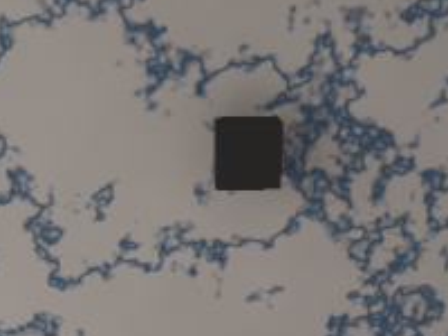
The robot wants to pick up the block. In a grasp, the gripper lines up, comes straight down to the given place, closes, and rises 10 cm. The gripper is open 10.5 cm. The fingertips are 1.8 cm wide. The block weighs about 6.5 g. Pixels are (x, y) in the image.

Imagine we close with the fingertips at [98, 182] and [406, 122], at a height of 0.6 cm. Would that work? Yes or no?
Yes
